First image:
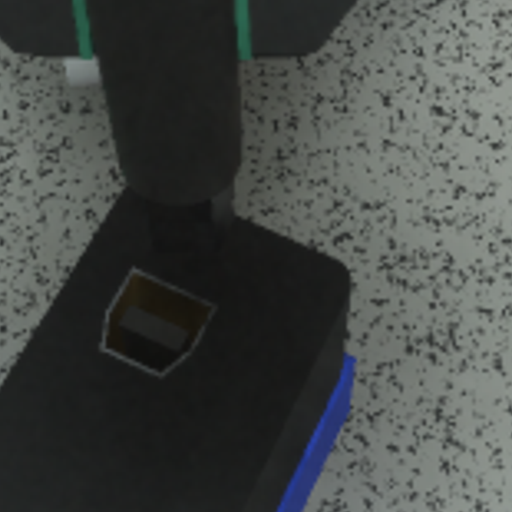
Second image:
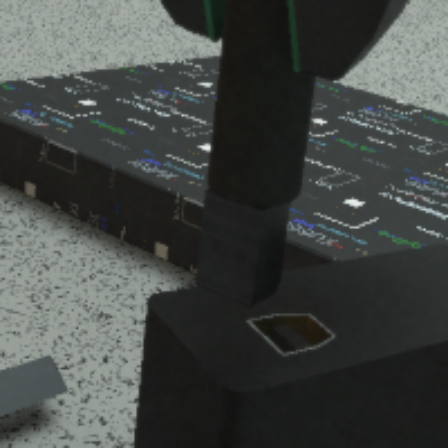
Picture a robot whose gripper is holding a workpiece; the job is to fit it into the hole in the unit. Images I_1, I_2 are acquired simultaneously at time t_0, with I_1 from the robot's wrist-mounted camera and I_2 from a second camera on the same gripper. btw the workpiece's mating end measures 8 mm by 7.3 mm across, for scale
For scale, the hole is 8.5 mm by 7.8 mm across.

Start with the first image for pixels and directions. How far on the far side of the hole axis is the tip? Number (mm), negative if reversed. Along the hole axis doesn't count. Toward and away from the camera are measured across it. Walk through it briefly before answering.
The first image: tip at (189, 218), hole at (153, 324)
The second image: tip at (242, 287), hole at (293, 331)
Let g be the gap along the axis, d the offset away from the first image's camera, and s the offset to the right in the first image
s ≈ 4.8 mm
In the first image it looks 8.7 mm out along the axis: 0.39 g + 0.92 d - 0.04 s = 8.7
In the second image it looks 4.3 mm out along the axis: 0.88 g - 0.45 d + 0.15 s = 4.3
Solving: g = 7.4 mm, d = 6.5 mm
Answer: 6.5

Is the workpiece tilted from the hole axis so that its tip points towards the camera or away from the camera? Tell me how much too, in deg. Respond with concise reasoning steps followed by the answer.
Tip at (189, 218)
30 mm back along its center line: (166, 35)
If it were straight, that would be at (166, 35)
The difference has a component of 0.0 px away from the camera
At about 11.24 px/mm, that's 0.0 / 11.24 = 0.0 mm
Its top leans asin(0.0 / 30) = 0° that way
Answer: 0°

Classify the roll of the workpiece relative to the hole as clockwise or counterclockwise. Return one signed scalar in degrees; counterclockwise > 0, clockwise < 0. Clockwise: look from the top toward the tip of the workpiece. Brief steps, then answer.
Across its tip, its midline runs from (145, 216) to (232, 219)
Matched to the hole, that would run from (150, 201) to (227, 235)
So it's rolled about 24° counterclockwise
Answer: 24
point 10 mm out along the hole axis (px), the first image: (144, 280)
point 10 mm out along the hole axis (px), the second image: (303, 256)
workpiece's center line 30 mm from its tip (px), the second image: (272, 36)
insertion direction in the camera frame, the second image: [-0.15, 0.97, 0.20]
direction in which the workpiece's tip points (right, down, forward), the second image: [-0.15, 0.97, 0.20]
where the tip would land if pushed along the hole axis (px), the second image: (235, 344)
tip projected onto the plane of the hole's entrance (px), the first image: (193, 252)

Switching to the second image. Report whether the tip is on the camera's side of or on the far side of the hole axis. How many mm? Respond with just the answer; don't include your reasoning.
camera's side, 4.5 mm
